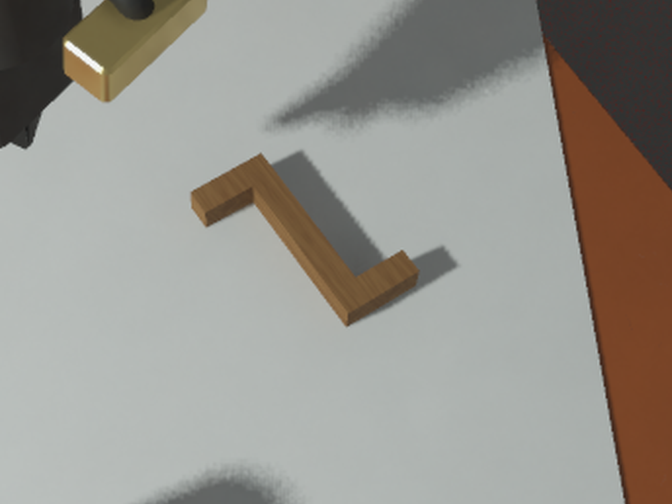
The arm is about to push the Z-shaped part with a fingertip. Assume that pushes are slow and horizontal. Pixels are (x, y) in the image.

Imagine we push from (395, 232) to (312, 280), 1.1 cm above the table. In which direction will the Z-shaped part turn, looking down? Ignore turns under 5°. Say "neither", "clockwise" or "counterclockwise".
clockwise

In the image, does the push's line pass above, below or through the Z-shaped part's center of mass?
Below it

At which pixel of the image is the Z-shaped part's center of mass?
(303, 238)

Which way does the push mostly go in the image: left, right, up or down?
left
